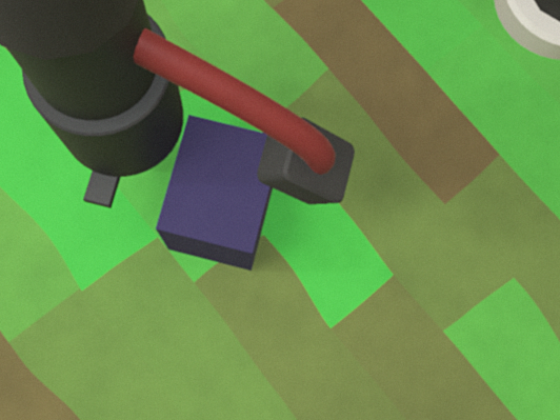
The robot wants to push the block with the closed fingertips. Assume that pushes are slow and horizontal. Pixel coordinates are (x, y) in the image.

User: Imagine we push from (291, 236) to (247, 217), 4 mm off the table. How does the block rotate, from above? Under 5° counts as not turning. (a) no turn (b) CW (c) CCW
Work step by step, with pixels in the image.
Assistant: In the image, it goes mostly left.
The center of mass is at (221, 197). Projected to the push's height, it's at (223, 208).
The push's line passes through the center of mass.
Pushing left, through the center of mass, slides it with almost no turn.
Answer: a
